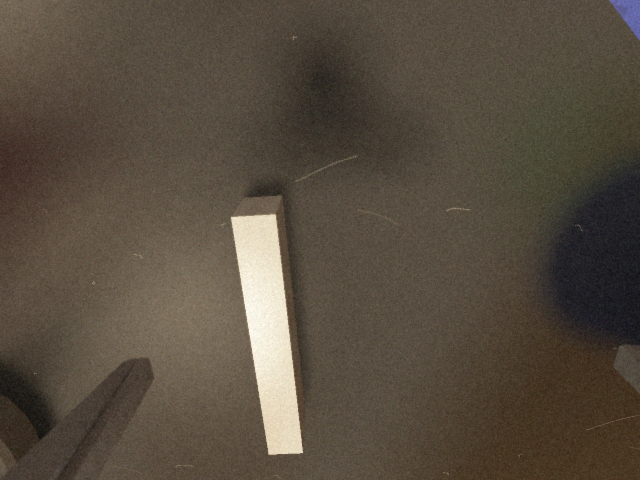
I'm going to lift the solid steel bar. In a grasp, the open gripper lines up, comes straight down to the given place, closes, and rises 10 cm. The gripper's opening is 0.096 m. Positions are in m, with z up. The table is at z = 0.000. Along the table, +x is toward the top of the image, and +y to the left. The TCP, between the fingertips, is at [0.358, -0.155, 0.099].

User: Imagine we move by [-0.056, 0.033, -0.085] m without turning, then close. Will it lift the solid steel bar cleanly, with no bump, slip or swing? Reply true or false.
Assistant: true
